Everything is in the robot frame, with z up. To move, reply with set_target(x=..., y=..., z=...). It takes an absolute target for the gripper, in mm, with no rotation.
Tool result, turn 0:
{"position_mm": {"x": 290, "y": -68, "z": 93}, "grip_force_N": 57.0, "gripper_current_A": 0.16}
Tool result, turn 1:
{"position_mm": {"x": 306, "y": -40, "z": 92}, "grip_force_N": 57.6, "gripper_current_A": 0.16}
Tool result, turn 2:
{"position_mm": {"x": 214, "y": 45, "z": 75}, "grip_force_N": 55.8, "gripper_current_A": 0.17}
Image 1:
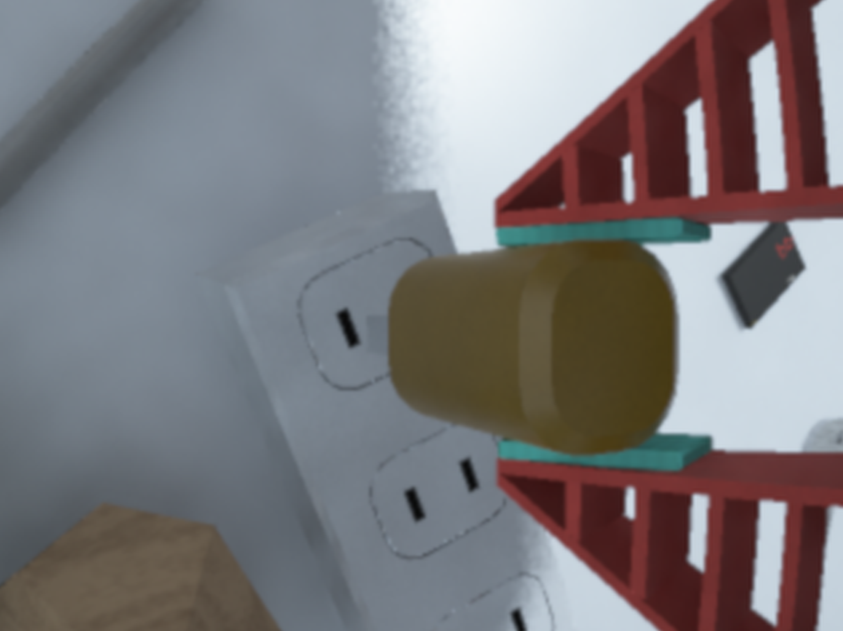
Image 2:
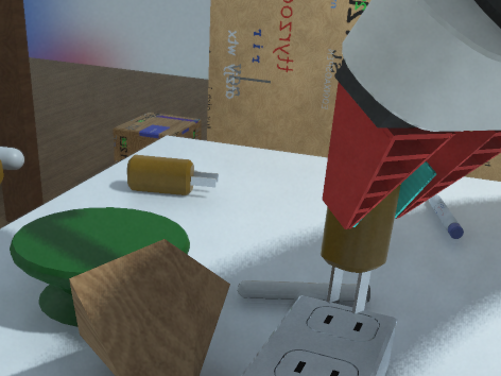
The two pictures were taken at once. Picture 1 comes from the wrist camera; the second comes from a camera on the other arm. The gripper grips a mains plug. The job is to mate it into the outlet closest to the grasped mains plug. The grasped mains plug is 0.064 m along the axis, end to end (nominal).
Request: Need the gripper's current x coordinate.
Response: 214 mm
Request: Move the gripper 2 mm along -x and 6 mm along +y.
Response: set_target(x=212, y=51, z=75)
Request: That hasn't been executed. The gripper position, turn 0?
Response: {"x": 290, "y": -68, "z": 93}
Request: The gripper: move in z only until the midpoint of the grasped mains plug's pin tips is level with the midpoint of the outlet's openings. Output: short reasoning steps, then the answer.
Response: Now at {"x": 214, "y": 45, "z": 75}
Move by {"x": 0, "y": 0, "z": -9}
x: 214 + 0 = 214
y: 45 + 0 = 45
z: 75 - 9 = 66
=> set_target(x=214, y=45, z=66)
